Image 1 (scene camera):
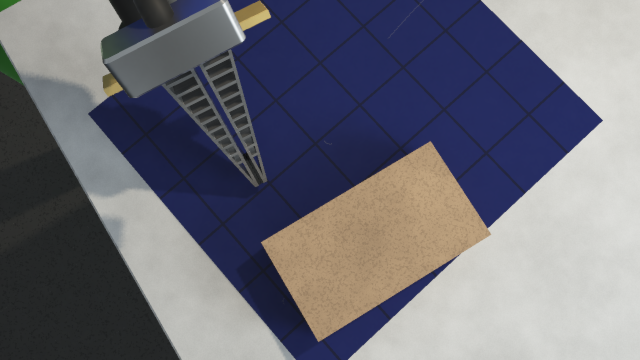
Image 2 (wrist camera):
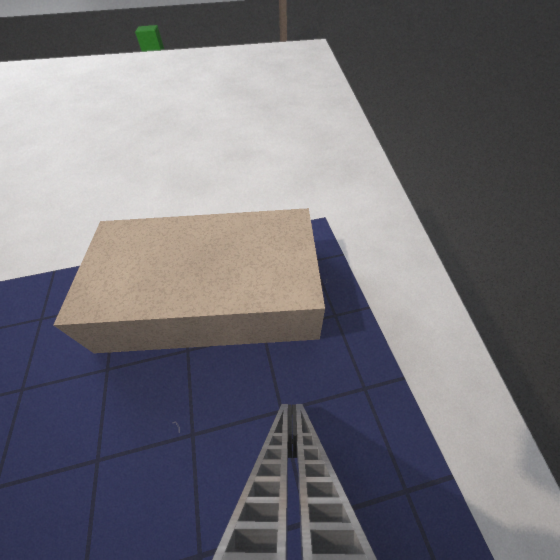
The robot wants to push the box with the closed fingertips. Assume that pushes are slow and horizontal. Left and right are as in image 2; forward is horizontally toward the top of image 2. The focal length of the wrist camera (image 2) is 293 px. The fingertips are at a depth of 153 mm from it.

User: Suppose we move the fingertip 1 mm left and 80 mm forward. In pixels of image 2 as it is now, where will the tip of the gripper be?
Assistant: (288, 288)

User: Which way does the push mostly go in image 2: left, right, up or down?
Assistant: up

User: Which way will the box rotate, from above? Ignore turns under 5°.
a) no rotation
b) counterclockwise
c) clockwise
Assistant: b
